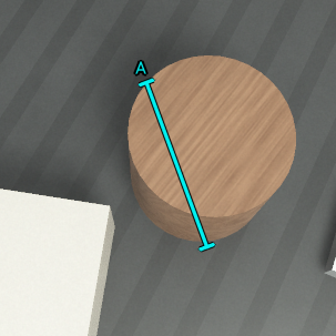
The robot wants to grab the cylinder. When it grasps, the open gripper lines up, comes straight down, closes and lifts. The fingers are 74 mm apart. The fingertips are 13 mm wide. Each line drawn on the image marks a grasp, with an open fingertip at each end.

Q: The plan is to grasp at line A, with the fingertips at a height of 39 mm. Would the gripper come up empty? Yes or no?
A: No
